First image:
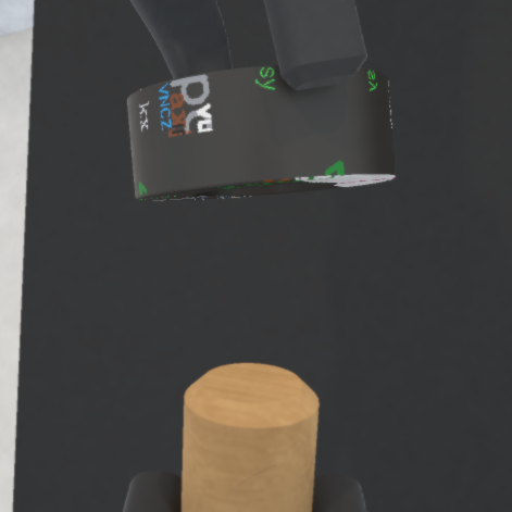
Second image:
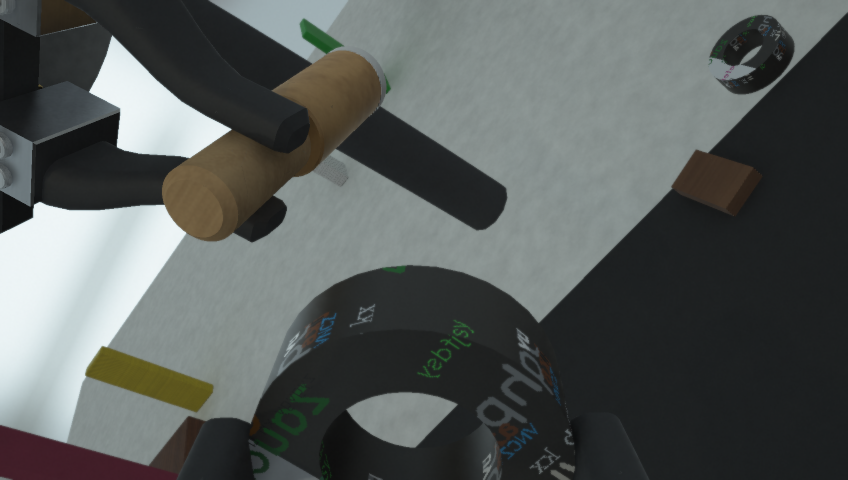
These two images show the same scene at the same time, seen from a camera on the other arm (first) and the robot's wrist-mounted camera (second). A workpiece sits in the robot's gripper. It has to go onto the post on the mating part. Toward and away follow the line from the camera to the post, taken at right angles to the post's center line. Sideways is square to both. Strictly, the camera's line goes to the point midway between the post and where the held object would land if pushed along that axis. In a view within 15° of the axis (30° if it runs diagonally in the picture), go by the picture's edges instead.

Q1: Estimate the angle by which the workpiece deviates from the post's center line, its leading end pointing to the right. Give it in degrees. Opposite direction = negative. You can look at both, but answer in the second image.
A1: -9

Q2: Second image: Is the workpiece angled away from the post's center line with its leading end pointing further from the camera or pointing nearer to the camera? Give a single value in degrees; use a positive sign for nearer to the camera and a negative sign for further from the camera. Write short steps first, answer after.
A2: Leading end at (417, 387)
10 mm back along its center line: (413, 430)
If it were straight, that would be at (398, 430)
The difference has a component of 8.2 px nearer to the camera
At about 4.76 px/mm, that's 8.2 / 4.76 = 1.7 mm
Its back end leans asin(1.7 / 10) = 10° that way, so its leading end points further from the camera
Answer: -10

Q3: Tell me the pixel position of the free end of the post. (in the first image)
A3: (252, 381)

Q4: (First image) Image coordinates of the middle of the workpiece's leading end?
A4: (265, 189)

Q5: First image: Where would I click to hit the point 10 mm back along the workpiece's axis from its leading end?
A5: (260, 134)

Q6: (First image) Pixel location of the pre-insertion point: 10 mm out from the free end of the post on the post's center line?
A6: (256, 301)

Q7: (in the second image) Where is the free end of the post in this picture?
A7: (193, 209)

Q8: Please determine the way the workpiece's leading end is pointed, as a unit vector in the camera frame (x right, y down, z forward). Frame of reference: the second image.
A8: [0.05, -0.45, 0.89]

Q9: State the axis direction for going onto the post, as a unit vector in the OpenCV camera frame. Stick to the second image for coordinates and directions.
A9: [0.28, -0.48, 0.83]

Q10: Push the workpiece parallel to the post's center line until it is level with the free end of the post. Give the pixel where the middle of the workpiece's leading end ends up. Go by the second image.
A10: (441, 332)

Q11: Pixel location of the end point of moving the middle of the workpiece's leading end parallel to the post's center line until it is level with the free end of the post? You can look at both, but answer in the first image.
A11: (261, 272)

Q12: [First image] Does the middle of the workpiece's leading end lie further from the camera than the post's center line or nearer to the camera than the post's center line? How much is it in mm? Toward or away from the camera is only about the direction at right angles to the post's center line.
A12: further, 51.4 mm

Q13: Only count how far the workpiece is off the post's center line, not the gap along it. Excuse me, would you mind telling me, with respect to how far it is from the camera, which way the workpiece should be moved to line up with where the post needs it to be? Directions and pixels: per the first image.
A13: Nearer the camera
